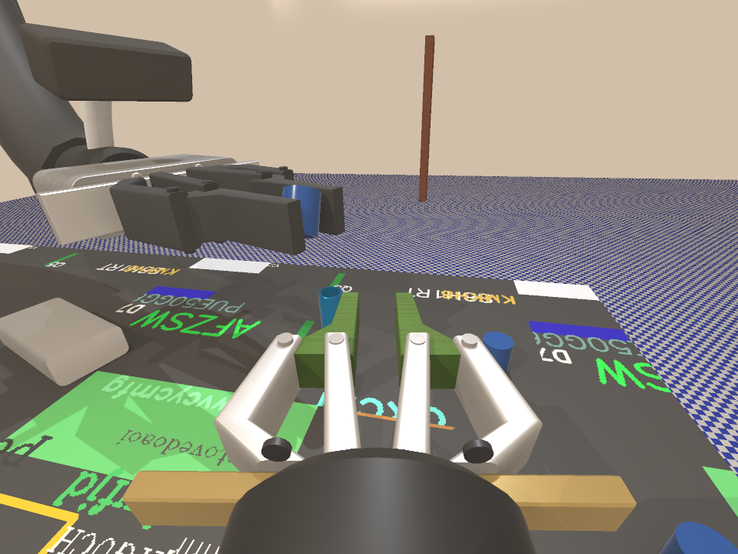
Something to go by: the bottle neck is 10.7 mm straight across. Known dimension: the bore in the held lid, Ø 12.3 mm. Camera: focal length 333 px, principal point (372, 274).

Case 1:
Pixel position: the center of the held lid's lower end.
(299, 235)
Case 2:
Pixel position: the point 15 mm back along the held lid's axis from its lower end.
(301, 200)
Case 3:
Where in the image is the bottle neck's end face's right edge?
(342, 290)
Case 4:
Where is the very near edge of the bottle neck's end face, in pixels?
(331, 297)
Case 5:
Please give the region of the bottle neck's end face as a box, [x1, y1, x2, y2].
[318, 286, 342, 298]
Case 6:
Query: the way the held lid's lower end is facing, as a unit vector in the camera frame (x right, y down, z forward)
[-0.06, 1.00, -0.05]
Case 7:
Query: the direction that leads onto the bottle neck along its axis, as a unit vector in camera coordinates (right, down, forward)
[0.02, 0.90, 0.44]
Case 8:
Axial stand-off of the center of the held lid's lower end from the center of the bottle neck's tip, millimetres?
23.8 mm
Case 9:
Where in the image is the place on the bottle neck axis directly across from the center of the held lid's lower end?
(325, 240)
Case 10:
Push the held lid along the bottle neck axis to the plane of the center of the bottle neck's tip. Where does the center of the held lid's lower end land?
(305, 285)
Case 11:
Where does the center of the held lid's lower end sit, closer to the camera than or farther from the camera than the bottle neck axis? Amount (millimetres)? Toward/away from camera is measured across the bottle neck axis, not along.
Farther, 8.3 mm
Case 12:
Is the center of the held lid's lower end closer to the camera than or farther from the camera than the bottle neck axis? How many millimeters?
Farther, 8.3 mm
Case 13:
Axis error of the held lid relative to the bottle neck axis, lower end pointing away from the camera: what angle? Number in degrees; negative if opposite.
-27.6
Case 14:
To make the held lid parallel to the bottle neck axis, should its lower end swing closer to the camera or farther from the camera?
Farther
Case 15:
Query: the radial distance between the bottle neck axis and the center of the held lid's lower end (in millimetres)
13.5 mm
